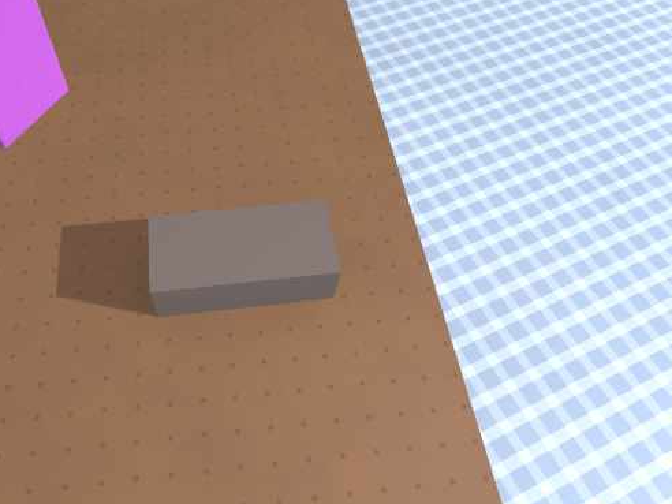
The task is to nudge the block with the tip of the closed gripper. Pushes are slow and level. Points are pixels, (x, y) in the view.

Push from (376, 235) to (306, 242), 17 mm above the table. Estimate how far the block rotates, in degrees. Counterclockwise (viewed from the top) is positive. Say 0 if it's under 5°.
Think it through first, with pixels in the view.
In the view, it goes mostly left.
The center of mass is at (242, 258). Projected to the push's height, it's at (242, 249).
The push's line passes through the center of mass.
Pushing left, through the center of mass, slides it with almost no turn.
Answer: 0
